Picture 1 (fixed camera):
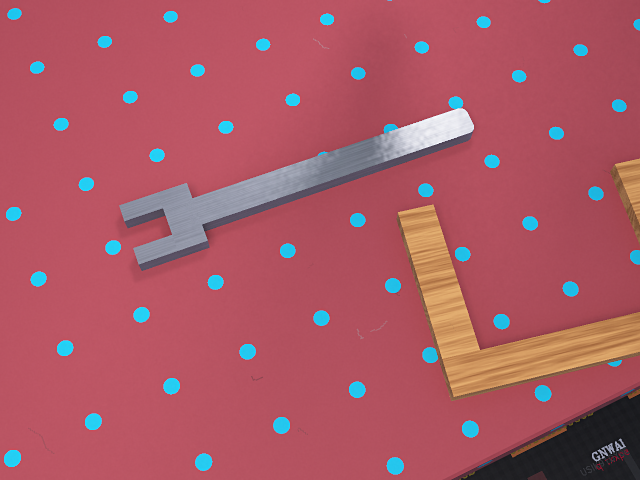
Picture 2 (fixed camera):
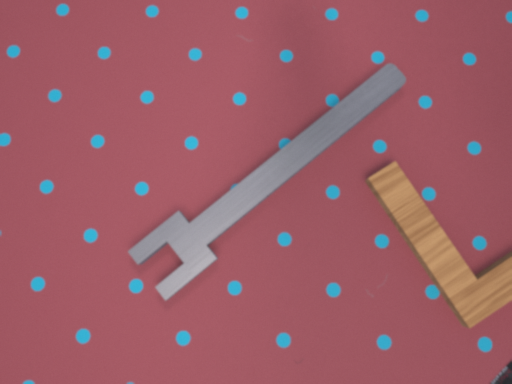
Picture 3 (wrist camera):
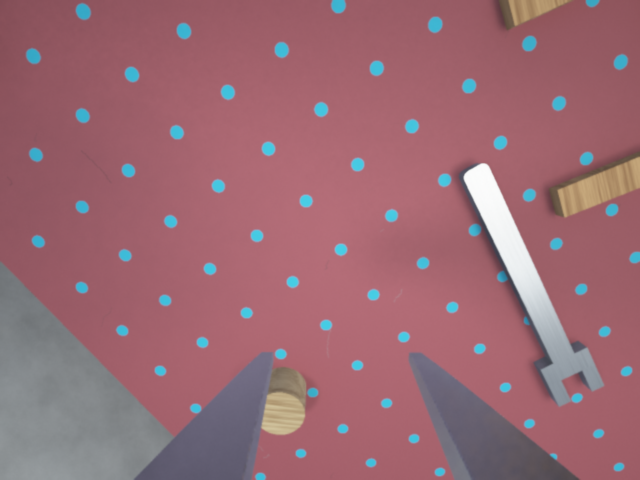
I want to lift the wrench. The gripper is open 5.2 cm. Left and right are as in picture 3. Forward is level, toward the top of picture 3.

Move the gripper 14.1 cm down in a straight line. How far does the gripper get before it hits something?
All the way
